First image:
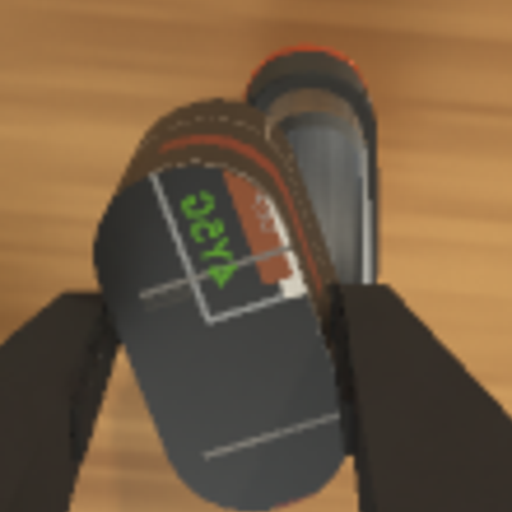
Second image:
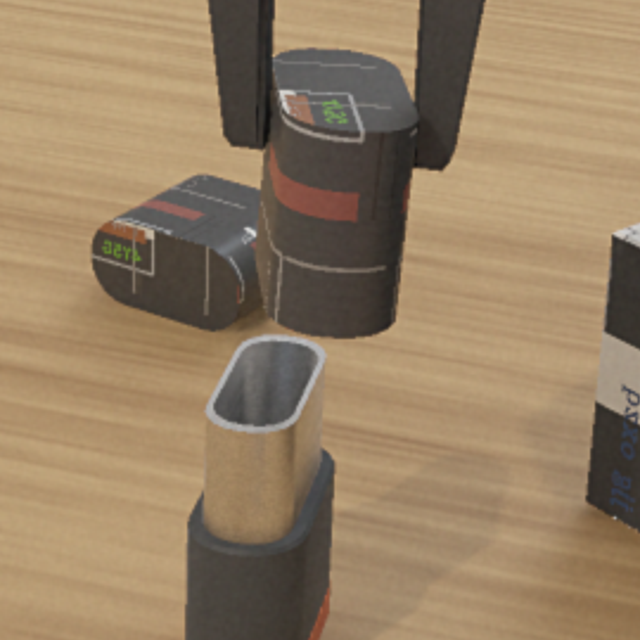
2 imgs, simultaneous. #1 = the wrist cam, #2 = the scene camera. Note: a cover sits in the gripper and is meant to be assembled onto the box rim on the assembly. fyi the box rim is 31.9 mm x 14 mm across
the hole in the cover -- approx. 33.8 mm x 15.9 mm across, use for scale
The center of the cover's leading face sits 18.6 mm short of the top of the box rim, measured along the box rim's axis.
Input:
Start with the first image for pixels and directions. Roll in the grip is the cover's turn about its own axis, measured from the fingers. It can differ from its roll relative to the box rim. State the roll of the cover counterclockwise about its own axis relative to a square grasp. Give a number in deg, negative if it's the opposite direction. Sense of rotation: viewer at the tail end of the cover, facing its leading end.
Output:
18
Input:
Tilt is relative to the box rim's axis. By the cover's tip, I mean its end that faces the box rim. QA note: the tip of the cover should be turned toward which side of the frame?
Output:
Left
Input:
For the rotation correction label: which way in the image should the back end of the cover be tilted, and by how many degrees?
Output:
Right, 2°
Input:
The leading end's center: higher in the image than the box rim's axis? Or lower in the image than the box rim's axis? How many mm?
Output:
3 mm higher
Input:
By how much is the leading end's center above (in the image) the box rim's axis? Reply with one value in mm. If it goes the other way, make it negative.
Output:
3
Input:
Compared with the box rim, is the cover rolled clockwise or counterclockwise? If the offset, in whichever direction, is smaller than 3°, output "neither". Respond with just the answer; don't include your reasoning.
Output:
Counterclockwise
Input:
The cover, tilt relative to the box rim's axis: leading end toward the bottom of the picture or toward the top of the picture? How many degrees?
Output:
3° up
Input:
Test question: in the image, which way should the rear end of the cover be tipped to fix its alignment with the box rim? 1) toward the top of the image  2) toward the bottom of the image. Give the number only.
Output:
1
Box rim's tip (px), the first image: (314, 236)
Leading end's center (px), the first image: (242, 252)
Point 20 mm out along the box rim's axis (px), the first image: (317, 276)
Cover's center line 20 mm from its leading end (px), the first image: (231, 308)
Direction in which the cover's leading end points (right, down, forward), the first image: [0.04, -0.34, 0.94]
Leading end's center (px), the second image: (323, 286)
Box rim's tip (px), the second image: (267, 381)
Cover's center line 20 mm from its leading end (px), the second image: (336, 160)
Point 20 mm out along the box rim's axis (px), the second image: (271, 263)
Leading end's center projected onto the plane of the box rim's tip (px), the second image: (318, 397)
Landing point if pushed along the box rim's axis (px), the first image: (245, 216)
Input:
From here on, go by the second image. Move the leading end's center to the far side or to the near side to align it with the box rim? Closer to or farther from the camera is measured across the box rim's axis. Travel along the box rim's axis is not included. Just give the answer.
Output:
Far side
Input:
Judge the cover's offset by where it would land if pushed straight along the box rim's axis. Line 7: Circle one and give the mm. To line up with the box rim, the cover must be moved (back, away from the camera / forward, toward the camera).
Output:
Back, away from the camera, 4 mm
